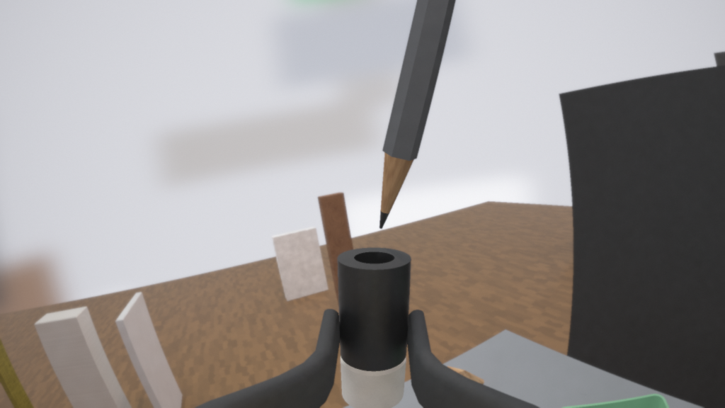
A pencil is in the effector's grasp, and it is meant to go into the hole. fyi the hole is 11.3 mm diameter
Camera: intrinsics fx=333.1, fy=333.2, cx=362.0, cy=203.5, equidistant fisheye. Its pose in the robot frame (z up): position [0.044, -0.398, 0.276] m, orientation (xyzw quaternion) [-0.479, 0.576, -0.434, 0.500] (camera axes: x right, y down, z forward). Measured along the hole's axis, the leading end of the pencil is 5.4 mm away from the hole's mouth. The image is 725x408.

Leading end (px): (380, 228)
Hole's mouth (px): (374, 257)
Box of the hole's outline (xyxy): [354, 251, 394, 263]
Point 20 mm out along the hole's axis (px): (374, 185)
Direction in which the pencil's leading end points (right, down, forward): [-0.20, 0.90, 0.39]
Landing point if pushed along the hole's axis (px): (380, 245)
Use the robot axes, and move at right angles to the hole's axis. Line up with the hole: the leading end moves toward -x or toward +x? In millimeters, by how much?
13 mm -x
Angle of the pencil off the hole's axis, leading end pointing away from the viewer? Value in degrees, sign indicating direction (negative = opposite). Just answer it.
+15
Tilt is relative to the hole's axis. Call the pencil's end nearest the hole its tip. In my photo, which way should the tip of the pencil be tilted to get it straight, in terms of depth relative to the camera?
Toward the camera
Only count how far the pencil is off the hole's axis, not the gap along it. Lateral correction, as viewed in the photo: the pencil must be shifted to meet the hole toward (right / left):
Left
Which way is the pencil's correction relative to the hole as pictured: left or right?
Left
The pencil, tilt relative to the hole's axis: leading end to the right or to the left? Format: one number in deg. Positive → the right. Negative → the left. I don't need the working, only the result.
-13
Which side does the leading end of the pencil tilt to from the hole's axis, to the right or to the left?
Left
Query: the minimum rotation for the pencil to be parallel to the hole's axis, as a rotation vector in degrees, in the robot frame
[-11, 16, 2]
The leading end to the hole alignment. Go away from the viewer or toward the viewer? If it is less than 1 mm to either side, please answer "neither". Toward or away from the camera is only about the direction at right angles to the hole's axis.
Toward
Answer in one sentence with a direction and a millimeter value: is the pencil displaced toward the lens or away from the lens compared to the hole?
It is displaced 13 mm away from the lens.
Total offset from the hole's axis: 13 mm
